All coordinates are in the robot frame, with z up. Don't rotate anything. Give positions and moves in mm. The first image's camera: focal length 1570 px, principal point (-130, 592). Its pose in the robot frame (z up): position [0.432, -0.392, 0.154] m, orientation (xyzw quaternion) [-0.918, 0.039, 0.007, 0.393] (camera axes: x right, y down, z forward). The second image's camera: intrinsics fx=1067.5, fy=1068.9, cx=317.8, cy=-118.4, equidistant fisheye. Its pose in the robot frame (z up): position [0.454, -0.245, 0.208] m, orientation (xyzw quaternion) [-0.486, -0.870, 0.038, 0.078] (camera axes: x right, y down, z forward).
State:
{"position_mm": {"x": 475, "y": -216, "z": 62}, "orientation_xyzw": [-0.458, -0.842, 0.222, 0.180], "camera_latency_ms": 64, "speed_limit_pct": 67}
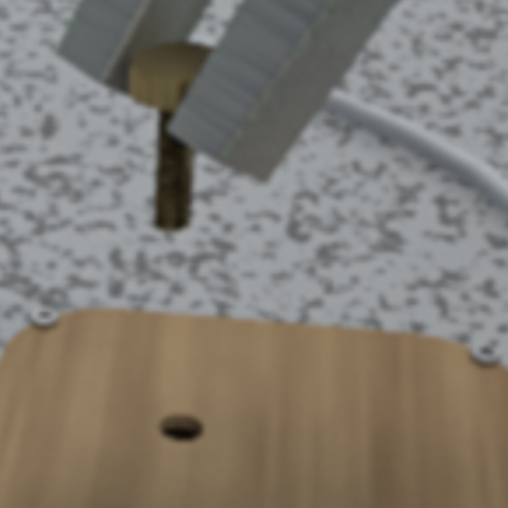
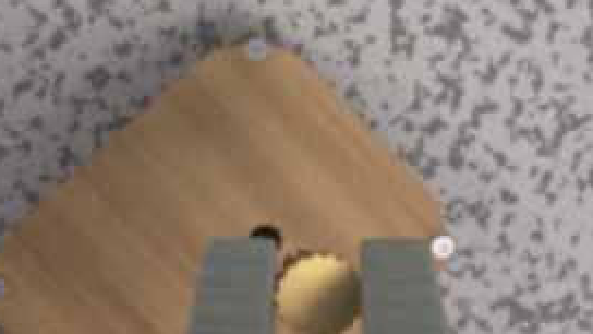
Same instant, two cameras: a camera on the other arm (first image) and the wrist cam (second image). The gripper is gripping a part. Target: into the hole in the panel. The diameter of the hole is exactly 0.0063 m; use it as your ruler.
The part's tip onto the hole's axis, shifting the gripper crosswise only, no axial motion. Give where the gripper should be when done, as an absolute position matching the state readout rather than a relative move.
{"x": 479, "y": -217, "z": 62}
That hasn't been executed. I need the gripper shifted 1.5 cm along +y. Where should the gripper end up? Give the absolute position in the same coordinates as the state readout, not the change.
{"x": 475, "y": -201, "z": 62}
